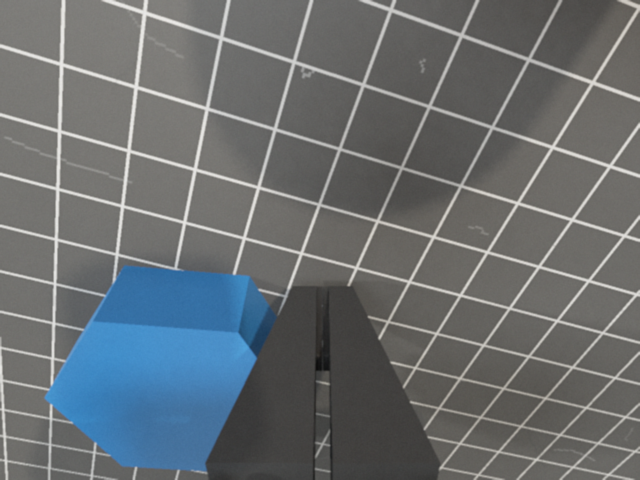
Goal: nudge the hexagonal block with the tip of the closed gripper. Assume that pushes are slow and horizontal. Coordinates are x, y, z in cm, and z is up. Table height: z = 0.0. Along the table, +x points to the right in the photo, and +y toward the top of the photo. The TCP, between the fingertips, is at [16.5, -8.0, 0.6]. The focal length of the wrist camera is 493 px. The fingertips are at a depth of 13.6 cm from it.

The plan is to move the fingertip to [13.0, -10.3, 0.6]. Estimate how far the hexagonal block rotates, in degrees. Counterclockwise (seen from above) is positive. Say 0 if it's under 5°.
0

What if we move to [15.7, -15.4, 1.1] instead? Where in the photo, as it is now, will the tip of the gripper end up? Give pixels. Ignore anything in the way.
[299, 467]
